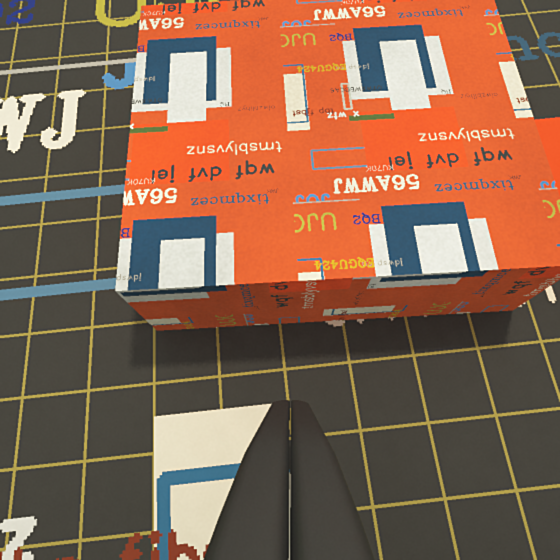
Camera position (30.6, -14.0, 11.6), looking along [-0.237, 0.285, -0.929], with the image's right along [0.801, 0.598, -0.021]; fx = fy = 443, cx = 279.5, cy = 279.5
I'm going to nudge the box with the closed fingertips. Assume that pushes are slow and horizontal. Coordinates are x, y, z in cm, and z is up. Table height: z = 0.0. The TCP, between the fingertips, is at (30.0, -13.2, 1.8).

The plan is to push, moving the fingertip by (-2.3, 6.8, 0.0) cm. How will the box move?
It slides, and turns counterclockwise by about 15° (seen from above).

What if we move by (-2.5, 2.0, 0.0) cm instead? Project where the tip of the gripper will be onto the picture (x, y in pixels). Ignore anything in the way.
(253, 274)

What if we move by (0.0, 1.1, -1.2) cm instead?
(316, 377)
